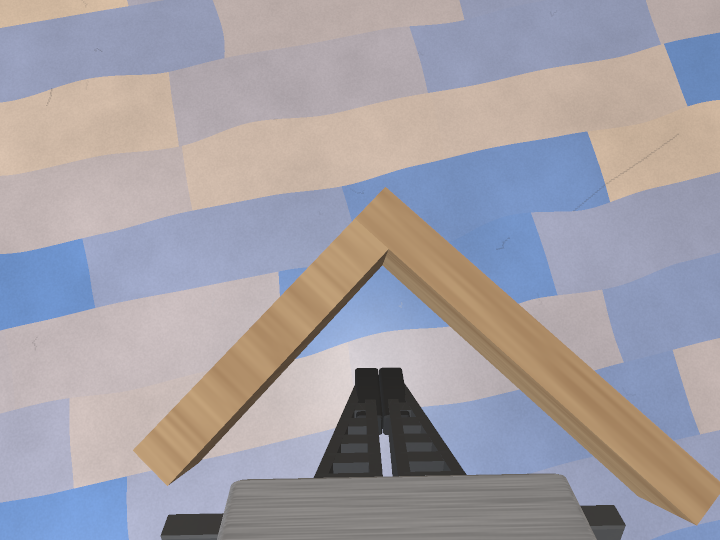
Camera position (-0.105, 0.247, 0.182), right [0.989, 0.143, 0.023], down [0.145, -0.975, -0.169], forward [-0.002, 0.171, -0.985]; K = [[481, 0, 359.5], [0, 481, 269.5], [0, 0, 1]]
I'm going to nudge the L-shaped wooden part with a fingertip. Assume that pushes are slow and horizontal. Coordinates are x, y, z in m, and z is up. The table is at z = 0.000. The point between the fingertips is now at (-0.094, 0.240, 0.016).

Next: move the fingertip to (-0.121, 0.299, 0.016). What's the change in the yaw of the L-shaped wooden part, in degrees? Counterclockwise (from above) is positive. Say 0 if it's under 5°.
-16

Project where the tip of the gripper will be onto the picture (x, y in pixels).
(325, 200)

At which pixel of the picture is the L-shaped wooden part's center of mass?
(416, 347)

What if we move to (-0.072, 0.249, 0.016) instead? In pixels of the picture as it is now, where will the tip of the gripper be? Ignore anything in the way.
(444, 358)
